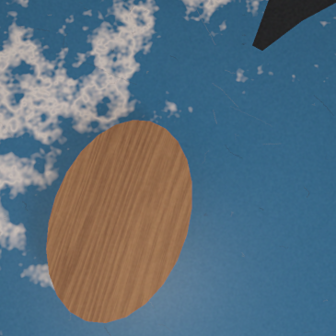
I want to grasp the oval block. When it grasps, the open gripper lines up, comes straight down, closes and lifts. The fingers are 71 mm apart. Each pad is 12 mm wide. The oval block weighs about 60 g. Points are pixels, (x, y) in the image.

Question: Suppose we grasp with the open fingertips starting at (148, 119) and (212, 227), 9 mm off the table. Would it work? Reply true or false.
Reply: false
